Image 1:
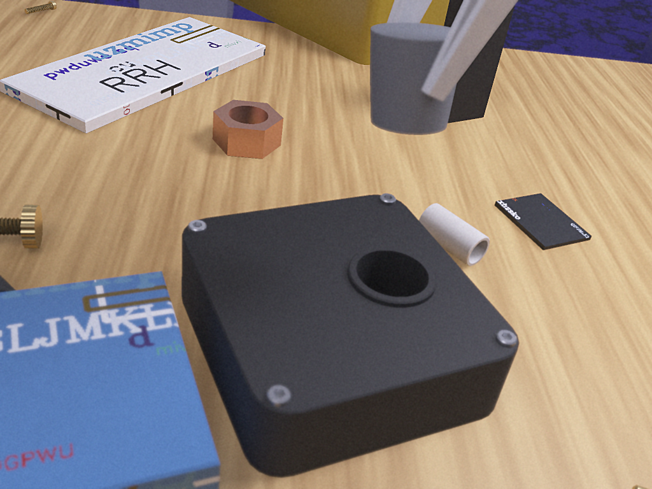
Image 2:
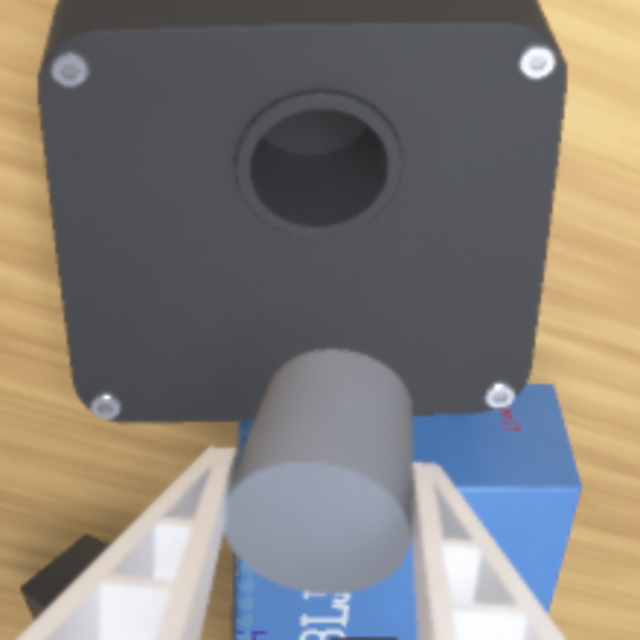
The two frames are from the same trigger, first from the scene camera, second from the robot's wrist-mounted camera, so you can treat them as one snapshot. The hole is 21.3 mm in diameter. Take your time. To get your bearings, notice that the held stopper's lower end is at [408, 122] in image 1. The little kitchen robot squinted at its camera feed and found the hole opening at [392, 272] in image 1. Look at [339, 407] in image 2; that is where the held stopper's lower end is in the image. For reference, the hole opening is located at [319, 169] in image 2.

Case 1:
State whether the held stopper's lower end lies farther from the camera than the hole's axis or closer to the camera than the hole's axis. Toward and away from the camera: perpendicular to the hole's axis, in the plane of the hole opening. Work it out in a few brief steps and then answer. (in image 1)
Image 1: leading end at [408, 122], hole at [392, 272]
Image 2: leading end at [339, 407], hole at [319, 169]
Let g be the gap along the axis, d the offset away from image 1's camera, and s the offset to the right in image 1
s ≈ -4.5 mm
In image 1 it looks 36.8 mm out along the axis: 0.79 g + 0.61 d + 0.01 s = 36.8
In image 2 it looks 30.2 mm out along the axis: 0.52 g - 0.56 d - 0.64 s = 30.2
Solving: g = 49.1 mm, d = -3.2 mm
Final answer: Closer
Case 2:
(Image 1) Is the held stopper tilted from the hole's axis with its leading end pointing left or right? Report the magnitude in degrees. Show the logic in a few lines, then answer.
Leading end at [408, 122]
20 mm back along its center line: [416, 40]
If it were straight, that would be at [425, 44]
The difference has a component of 9.3 px left
At about 4.33 px/mm, that's 9.3 / 4.33 = 2.1 mm
Its rear end leans asin(2.1 / 20) = 6° that way, so its leading end points right
Final answer: 6° right
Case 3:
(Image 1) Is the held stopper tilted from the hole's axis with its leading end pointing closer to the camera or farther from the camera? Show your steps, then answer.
If it were straight, the held stopper would be seen about 64° from end-on
It's seen about 73° from end-on
Its rear end leans 73 - 64 = 9° farther from the camera, so its leading end points closer to the camera
Final answer: Closer
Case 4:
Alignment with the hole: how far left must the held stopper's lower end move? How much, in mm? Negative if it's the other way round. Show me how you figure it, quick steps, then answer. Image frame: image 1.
Leading end at [408, 122], hole at [392, 272]
Gap along the axis ≈ 48.8 mm
Pushed straight in, it lands at [376, 275]
Its miss has a component of 15.6 px left
Scale that way ≈ 3.49 px/mm
Offset = 15.6 / 3.49 = 4.5 mm
Final answer: -4.5
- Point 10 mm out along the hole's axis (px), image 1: [399, 245]
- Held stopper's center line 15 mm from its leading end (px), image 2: [323, 489]
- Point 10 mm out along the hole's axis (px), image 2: [323, 204]
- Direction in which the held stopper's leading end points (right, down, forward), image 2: [0.14, -0.63, 0.77]
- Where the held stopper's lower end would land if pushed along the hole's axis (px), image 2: [318, 198]
